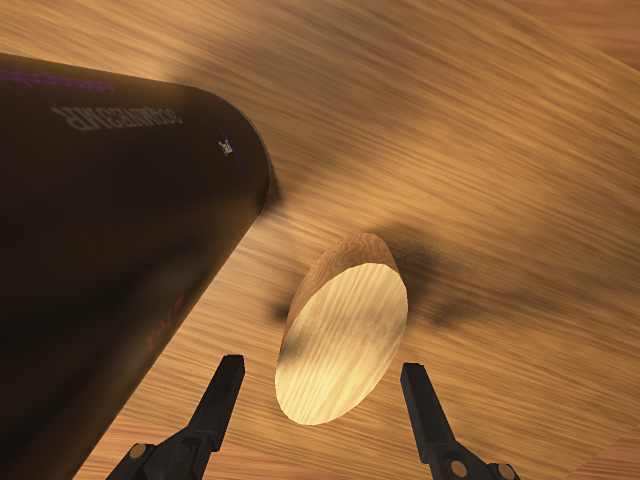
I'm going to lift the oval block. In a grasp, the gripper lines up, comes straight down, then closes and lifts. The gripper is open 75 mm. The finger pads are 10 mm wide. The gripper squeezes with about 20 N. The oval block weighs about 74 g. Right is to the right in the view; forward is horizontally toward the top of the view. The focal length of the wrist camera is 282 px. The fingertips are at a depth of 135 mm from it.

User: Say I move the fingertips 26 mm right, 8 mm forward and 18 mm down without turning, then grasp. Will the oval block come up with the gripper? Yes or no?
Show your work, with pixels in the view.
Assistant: Open fingertips: (302, 327) and (446, 333)
Their height above the table: 11 mm
Way in: a finger hits the oval block at (282, 345).
Answer: No

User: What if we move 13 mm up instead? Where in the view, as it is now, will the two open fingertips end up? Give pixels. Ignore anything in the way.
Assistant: (236, 387) and (407, 395)

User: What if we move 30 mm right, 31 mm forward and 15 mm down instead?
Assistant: (307, 293) and (464, 299)

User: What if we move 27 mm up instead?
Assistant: (225, 418) and (416, 428)
